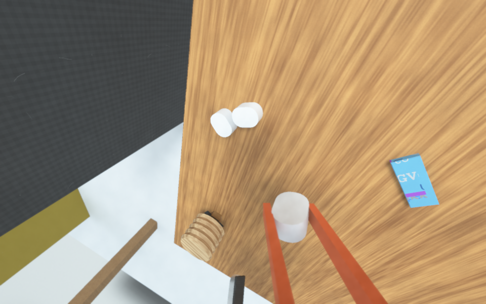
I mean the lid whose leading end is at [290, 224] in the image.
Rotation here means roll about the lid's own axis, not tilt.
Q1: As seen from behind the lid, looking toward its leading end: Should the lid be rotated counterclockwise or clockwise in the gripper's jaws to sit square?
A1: counterclockwise
